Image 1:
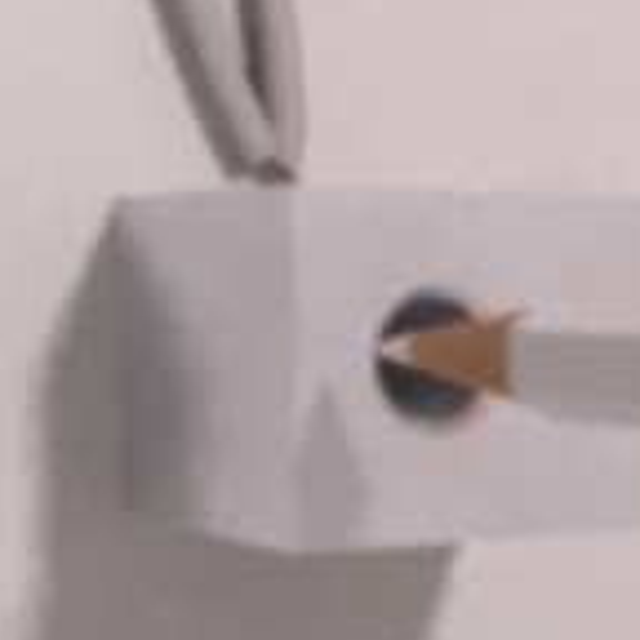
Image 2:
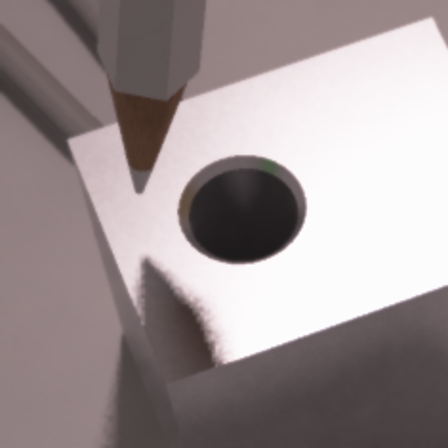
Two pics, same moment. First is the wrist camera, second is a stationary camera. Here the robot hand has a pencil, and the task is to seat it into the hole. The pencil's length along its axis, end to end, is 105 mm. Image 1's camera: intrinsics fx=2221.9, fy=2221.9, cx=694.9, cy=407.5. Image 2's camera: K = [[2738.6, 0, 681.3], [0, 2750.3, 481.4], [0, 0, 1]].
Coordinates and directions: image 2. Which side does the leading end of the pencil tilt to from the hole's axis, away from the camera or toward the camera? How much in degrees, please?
Toward, 1°
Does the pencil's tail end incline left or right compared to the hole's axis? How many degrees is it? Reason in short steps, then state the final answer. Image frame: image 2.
Leading end at (139, 190)
30 mm back along its center line: (151, 21)
If it were straight, that would be at (99, 33)
The difference has a component of 53.7 px right
At about 9.75 px/mm, that's 53.7 / 9.75 = 5.5 mm
Its tail end leans asin(5.5 / 30) = 11° that way, so its leading end points left
=> Right, 11°
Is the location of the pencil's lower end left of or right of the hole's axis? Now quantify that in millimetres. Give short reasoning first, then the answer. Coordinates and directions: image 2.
Leading end at (139, 190), hole at (242, 209)
Gap along the axis ≈ 8.3 mm
Pushed straight in, it lands at (149, 229)
Its miss has a component of 95.6 px left
Scale that way ≈ 8.68 px/mm
Offset = 95.6 / 8.68 = 11.0 mm
=> Left, 11.0 mm
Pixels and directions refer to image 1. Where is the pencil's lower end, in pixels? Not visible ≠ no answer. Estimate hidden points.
(381, 348)
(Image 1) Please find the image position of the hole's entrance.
(439, 359)
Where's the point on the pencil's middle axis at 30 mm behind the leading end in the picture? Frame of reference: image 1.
(602, 361)
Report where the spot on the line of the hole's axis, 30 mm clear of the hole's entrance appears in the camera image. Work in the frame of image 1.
(605, 372)
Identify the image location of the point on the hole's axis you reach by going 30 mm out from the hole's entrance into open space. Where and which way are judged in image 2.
(213, 59)
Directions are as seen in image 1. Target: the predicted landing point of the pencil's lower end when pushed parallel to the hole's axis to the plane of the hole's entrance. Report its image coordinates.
(341, 345)
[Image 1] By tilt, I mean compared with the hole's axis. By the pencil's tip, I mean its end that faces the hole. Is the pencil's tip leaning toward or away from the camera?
It's leaning toward the camera.
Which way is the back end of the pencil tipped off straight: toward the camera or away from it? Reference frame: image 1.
The back end is tipped away from the camera.
